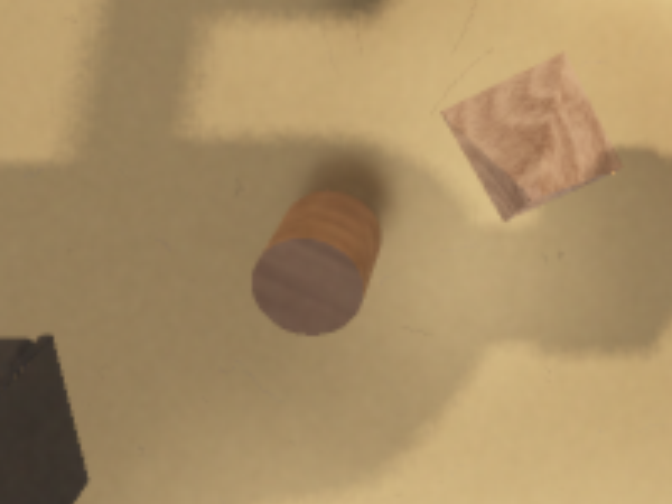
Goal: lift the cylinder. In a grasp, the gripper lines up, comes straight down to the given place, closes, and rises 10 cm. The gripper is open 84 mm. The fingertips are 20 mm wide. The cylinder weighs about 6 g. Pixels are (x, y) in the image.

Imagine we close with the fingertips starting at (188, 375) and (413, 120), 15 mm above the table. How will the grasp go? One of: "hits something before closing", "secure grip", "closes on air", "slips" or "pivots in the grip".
secure grip
